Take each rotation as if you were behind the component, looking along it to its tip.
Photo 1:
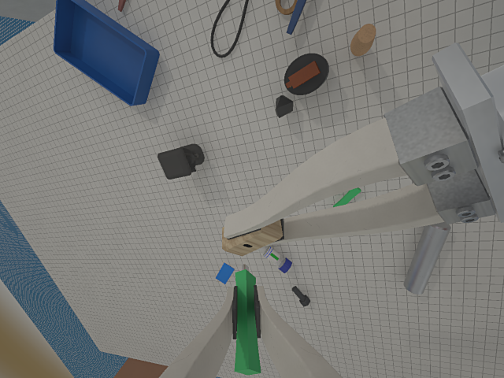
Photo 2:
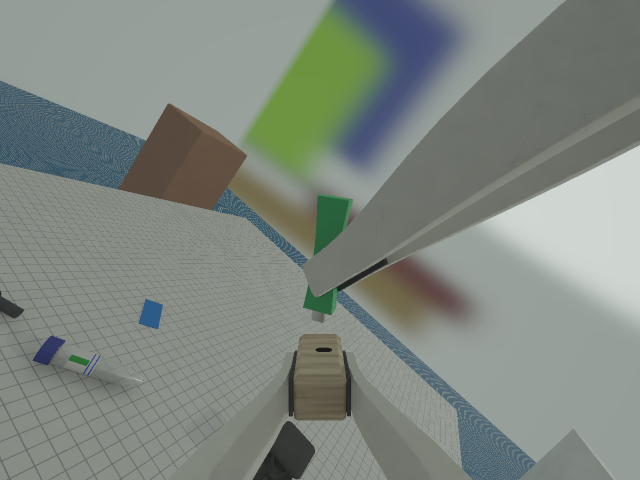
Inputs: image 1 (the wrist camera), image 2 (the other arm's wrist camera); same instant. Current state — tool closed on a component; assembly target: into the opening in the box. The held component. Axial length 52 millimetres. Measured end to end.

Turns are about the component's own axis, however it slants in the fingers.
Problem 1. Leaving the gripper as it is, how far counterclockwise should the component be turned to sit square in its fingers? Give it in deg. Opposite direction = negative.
-28
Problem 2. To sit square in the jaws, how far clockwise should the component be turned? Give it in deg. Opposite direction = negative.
28
